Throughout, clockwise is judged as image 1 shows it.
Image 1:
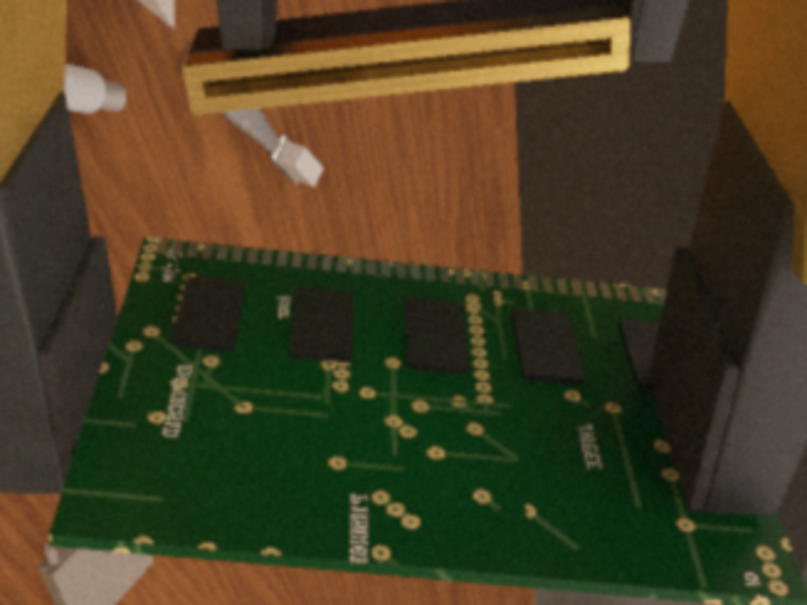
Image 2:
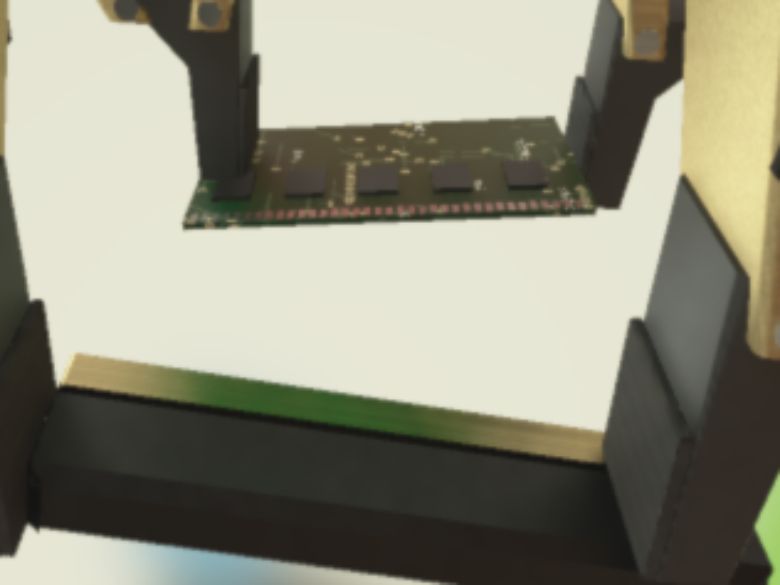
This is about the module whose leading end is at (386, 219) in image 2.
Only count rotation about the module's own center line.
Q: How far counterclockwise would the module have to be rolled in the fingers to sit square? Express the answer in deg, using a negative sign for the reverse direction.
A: 6
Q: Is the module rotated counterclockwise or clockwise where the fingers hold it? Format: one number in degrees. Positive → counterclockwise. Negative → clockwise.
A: -6
